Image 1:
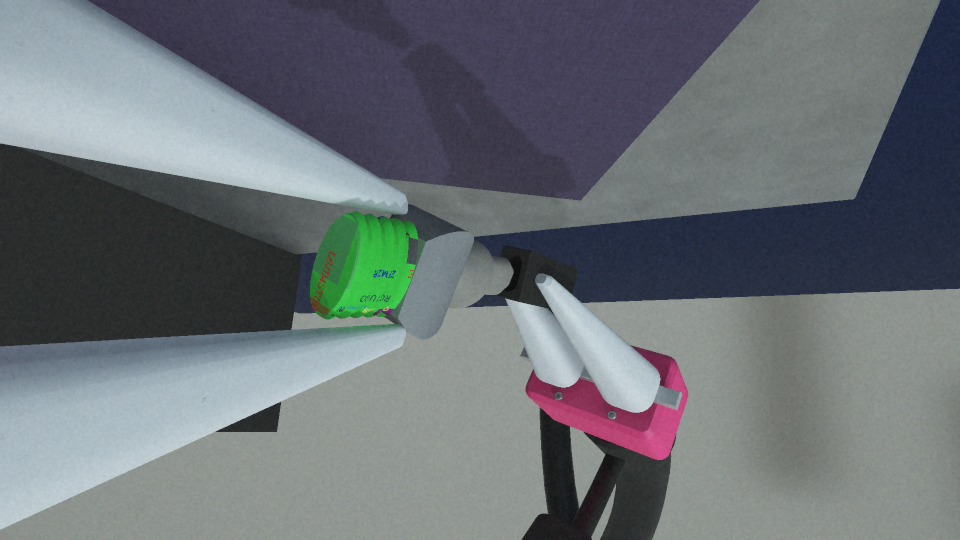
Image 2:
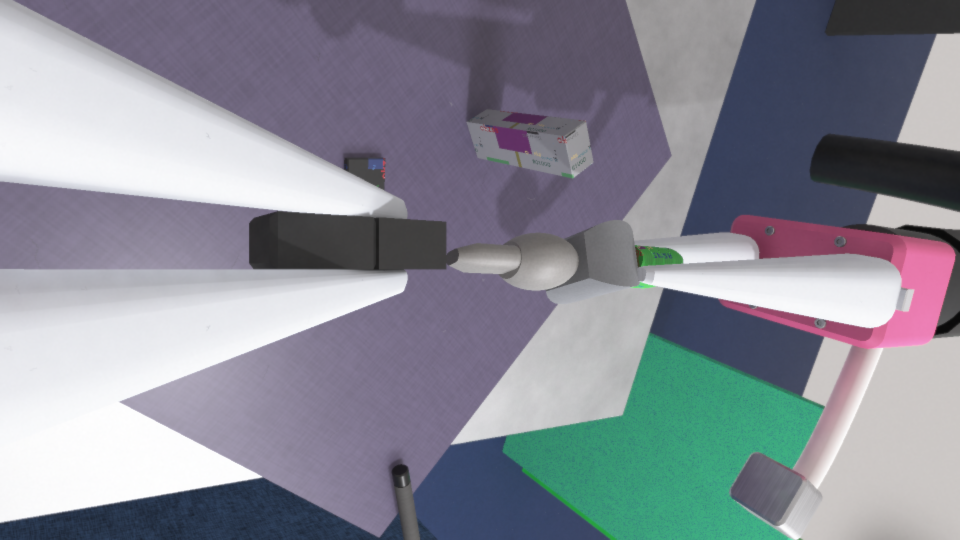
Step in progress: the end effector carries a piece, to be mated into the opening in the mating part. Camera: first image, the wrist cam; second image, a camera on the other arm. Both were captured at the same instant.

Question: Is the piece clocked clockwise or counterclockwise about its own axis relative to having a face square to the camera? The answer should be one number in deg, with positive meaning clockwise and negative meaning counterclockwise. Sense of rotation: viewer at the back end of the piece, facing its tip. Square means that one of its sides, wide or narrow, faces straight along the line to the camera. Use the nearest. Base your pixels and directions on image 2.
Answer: +15
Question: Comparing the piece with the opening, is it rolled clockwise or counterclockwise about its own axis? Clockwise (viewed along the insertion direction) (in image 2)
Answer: clockwise
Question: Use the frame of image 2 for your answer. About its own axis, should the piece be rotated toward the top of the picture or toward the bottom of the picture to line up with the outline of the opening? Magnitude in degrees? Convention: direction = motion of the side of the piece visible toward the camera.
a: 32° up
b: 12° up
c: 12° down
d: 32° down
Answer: c
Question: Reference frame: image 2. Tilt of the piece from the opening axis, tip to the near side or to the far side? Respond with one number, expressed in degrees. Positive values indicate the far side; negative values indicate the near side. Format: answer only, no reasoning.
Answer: +6
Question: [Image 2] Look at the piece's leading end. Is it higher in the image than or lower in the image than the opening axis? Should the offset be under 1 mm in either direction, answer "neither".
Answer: lower
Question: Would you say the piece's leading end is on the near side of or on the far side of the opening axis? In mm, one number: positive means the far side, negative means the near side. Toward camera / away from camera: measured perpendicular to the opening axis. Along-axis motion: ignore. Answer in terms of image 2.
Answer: -2
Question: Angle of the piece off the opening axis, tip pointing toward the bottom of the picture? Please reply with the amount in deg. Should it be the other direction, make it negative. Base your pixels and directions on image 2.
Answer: -2
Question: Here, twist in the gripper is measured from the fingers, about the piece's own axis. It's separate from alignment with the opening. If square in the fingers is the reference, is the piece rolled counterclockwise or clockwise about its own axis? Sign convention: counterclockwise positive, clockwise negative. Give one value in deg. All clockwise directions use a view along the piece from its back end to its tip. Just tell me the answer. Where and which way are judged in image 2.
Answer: -24
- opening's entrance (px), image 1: [511, 273]
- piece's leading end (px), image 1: [506, 276]
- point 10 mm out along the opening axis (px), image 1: [498, 269]
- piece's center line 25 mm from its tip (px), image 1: [472, 274]
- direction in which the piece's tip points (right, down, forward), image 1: [0.53, 0.04, 0.85]
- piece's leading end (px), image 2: [452, 257]
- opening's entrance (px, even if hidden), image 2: [428, 246]
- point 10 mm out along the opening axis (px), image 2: [455, 247]
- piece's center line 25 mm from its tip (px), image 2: [518, 260]
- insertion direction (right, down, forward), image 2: [-0.80, 0.00, -0.60]
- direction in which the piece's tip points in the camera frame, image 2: [-0.86, -0.04, -0.51]
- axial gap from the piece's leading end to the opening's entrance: 8 mm
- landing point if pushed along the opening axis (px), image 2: [431, 256]
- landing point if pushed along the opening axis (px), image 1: [516, 279]
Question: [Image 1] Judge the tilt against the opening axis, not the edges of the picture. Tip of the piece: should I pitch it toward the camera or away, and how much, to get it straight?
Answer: Toward, 2°
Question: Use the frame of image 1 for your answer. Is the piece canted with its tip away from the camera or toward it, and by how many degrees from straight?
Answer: Tip away from the camera, 2°
